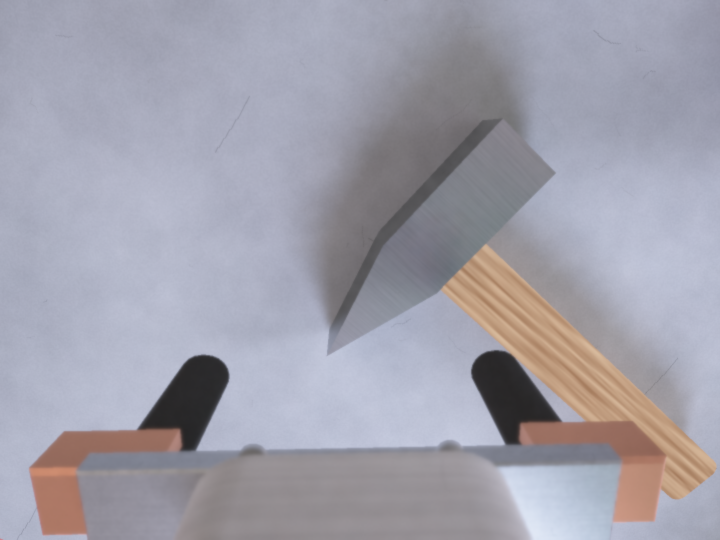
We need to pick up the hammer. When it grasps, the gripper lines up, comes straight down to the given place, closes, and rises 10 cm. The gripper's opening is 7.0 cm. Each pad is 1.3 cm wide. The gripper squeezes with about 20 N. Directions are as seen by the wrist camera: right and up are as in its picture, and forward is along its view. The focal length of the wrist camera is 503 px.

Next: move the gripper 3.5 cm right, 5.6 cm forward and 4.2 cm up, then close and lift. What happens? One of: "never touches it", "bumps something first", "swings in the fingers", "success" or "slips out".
success

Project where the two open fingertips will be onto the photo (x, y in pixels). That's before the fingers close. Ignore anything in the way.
(352, 241) and (526, 239)

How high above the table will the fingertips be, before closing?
0.9 cm

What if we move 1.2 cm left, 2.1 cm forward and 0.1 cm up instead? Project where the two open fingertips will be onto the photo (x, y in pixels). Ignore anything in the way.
(210, 357) and (421, 354)

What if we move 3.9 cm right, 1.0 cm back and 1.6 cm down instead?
(365, 440) and (623, 436)

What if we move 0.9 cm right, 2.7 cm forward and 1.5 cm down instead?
(274, 401) and (478, 397)

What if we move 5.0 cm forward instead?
(262, 348) and (442, 345)

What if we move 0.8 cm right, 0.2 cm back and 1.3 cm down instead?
(255, 422) and (500, 417)

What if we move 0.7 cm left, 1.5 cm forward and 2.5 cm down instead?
(218, 443) and (437, 439)

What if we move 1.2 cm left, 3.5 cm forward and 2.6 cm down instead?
(221, 427) and (416, 424)

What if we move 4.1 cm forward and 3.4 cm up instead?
(258, 260) and (446, 258)
